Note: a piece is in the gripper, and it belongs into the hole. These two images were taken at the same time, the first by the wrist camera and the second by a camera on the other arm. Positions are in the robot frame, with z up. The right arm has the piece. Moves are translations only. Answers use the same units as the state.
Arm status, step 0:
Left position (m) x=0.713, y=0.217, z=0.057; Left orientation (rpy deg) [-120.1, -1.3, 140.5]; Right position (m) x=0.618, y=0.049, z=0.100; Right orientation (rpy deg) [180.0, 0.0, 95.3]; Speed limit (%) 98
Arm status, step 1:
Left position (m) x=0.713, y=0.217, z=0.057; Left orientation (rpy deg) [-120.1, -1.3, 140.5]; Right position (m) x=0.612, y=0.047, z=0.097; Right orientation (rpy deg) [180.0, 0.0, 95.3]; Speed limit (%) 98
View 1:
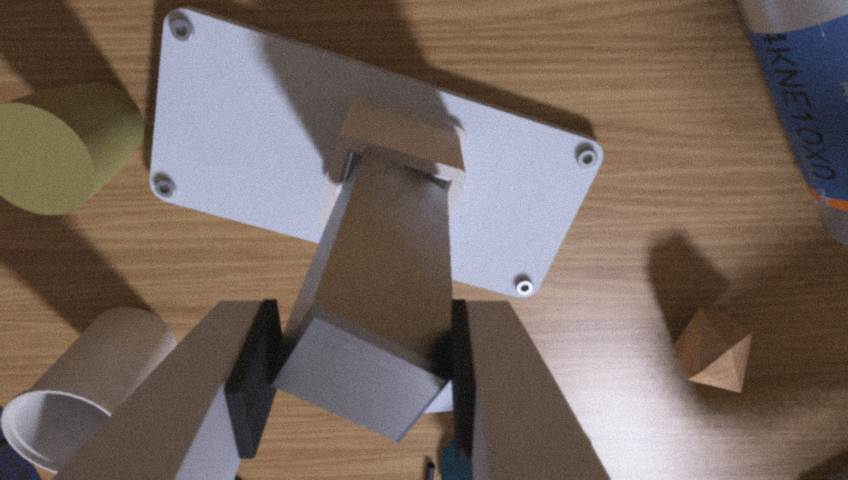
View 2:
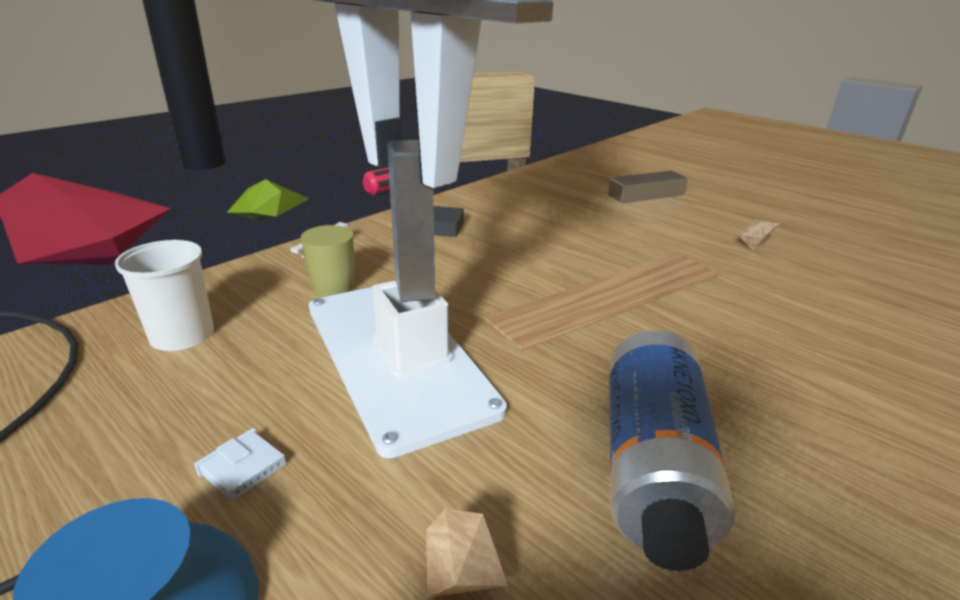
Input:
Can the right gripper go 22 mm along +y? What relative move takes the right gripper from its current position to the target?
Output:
x=0.000, y=0.022, z=0.000

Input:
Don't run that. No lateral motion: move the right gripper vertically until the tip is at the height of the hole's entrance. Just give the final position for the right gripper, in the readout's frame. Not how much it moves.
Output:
x=0.612, y=0.047, z=0.095

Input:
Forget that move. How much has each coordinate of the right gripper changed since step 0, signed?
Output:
x=-0.006, y=-0.002, z=-0.003
